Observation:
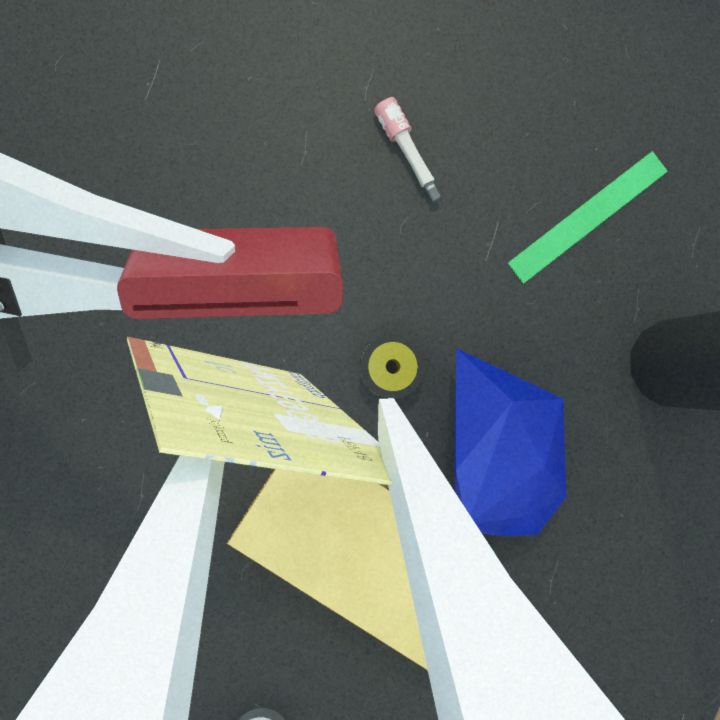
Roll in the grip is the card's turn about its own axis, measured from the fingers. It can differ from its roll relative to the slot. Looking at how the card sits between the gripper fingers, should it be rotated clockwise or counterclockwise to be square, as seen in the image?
Counterclockwise

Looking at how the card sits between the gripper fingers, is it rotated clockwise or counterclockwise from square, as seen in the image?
Clockwise

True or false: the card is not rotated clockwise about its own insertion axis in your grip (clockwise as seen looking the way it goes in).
False

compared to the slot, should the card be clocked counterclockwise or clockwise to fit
counterclockwise

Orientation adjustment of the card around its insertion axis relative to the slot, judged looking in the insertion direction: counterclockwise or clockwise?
counterclockwise

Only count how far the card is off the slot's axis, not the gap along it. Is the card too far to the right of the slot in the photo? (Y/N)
Y

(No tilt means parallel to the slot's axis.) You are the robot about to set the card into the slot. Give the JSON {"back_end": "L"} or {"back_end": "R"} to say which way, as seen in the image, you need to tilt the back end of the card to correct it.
{"back_end": "L"}

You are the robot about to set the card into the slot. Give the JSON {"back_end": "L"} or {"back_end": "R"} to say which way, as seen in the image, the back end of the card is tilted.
{"back_end": "R"}

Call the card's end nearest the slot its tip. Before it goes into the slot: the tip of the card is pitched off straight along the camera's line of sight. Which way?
Away from the lens

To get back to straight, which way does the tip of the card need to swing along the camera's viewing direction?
Toward the camera

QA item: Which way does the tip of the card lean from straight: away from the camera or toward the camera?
The tip leans 23.8° away from the camera.
